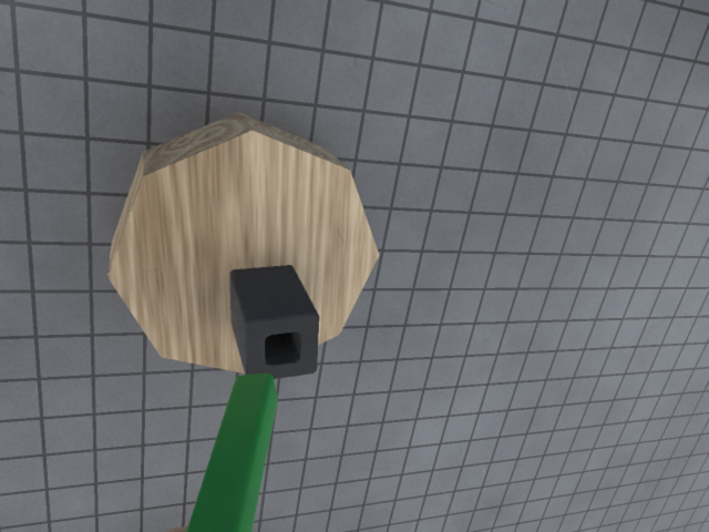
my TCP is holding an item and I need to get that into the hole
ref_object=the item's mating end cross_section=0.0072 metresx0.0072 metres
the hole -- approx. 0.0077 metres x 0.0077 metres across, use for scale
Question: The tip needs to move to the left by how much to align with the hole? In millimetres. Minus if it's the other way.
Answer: -7
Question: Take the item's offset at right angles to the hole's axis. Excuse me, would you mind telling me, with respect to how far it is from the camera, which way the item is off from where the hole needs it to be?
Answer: Too near the camera
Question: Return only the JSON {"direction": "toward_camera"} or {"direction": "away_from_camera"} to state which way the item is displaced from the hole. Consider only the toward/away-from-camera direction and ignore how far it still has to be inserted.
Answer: {"direction": "toward_camera"}
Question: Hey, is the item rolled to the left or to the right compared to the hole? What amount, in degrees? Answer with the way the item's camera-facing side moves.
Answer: left, 10 degrees
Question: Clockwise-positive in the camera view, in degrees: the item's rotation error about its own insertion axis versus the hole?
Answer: -10°
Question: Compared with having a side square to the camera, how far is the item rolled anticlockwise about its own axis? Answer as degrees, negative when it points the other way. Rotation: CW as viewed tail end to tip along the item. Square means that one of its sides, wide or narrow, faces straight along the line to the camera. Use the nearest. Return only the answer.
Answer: 22
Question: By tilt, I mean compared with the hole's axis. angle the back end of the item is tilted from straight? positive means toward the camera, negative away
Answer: +6°
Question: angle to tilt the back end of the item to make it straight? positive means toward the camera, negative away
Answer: -6°
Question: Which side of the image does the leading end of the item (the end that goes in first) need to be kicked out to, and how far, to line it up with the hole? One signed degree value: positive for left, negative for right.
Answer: 18°
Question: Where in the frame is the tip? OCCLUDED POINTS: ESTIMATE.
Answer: x=256, y=388
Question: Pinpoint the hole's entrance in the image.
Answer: x=283, y=349
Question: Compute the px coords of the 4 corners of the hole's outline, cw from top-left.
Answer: x=264, y=335, x=301, y=331, x=300, y=361, x=264, y=366
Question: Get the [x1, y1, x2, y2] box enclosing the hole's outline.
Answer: [264, 331, 301, 366]
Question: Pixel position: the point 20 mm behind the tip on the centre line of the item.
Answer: x=236, y=466
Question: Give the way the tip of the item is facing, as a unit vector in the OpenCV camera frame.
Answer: [0.00, -0.41, 0.91]
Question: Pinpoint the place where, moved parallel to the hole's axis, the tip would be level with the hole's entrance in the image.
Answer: x=246, y=352
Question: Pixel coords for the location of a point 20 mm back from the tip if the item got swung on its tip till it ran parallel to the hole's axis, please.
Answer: x=278, y=466
